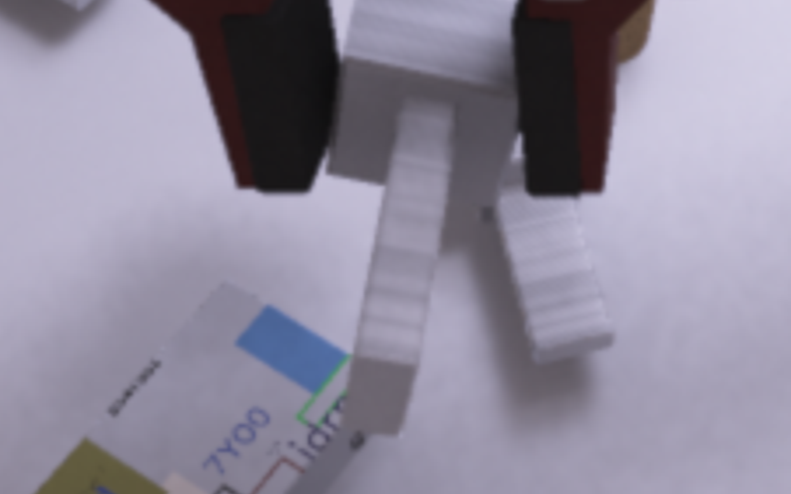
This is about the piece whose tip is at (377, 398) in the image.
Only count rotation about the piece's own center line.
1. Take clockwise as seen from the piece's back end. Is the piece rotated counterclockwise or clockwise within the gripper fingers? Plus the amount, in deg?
counterclockwise, 16 degrees
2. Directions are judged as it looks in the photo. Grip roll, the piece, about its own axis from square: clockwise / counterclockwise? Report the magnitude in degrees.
clockwise, 16 degrees
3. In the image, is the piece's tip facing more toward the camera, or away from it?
toward
